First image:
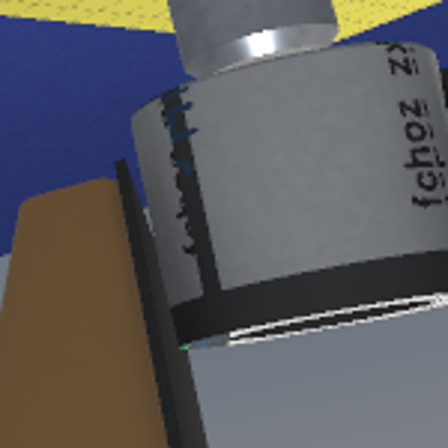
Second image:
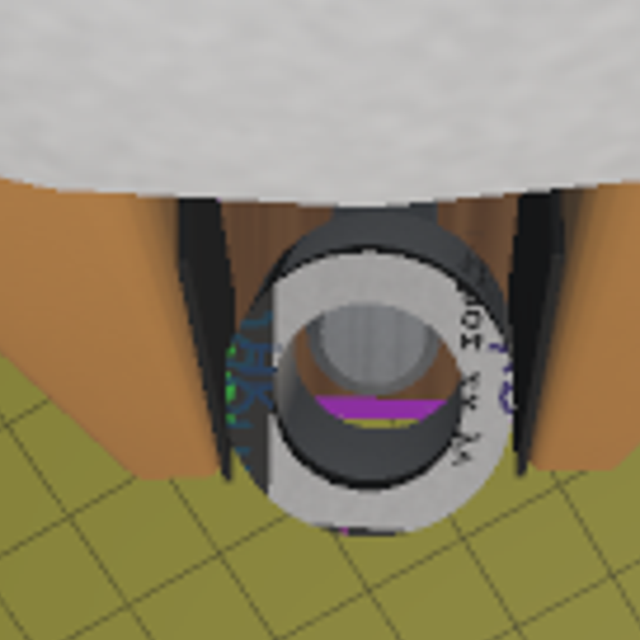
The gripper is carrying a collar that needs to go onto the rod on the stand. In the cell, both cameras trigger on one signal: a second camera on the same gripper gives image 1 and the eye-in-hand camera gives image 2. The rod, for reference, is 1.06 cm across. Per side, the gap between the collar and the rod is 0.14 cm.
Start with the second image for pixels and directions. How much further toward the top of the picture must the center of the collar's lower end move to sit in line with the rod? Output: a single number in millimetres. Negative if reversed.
0.6
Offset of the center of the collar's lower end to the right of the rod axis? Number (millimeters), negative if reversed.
0.5
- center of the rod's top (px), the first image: (265, 66)
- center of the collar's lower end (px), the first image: (278, 87)
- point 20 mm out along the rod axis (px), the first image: (340, 355)
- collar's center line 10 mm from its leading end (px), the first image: (310, 230)
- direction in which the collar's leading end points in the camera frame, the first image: [-0.17, -0.97, 0.17]
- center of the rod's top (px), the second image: (373, 332)
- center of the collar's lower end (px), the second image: (380, 344)
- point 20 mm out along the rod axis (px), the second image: (367, 399)
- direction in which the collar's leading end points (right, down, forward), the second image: [0.07, -0.37, 0.93]
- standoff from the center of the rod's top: 1.5 mm
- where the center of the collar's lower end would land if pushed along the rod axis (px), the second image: (380, 339)
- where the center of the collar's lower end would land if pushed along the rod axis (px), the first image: (273, 66)
